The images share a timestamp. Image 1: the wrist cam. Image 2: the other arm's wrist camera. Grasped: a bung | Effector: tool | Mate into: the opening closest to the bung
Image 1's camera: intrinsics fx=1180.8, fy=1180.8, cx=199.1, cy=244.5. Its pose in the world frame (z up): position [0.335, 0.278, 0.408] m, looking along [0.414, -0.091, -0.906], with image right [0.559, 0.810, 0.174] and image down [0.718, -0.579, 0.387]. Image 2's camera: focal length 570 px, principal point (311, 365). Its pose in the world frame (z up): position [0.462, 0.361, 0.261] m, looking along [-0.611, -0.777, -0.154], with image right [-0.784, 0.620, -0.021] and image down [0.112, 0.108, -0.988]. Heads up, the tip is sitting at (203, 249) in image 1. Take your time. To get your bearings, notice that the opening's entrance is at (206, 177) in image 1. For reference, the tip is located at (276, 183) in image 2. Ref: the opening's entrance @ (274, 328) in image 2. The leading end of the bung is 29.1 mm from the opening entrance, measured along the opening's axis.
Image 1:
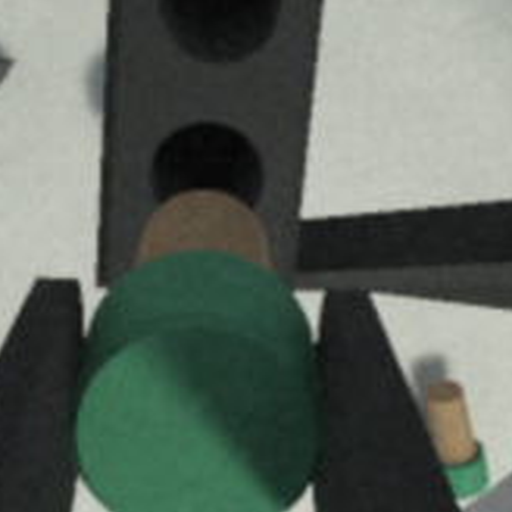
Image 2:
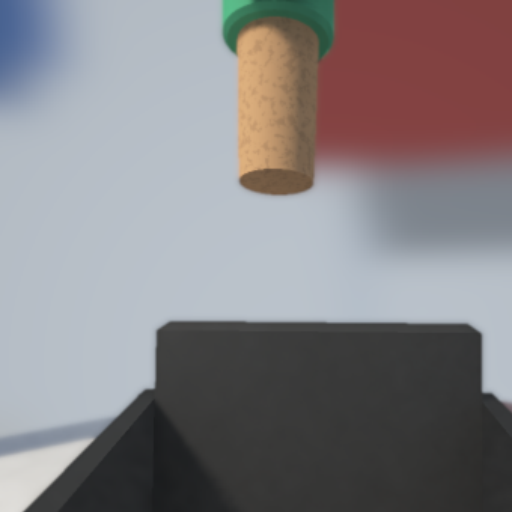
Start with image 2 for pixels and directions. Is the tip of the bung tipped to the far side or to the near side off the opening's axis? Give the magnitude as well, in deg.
0°
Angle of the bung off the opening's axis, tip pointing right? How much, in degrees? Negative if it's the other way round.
0
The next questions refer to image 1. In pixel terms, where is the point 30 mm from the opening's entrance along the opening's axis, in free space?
(203, 252)
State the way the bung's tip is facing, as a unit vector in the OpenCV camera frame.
[0.02, -0.35, 0.94]
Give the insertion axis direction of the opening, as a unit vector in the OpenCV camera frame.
[0.02, -0.35, 0.94]
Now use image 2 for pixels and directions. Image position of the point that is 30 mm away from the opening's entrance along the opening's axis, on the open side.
(276, 178)
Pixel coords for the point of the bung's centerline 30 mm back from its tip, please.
(278, 35)
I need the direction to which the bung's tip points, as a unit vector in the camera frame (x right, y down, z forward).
[-0.01, 1.00, -0.04]
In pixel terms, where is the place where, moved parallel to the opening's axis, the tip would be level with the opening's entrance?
(274, 328)
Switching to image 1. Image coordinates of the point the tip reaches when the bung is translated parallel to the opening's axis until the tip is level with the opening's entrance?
(206, 177)
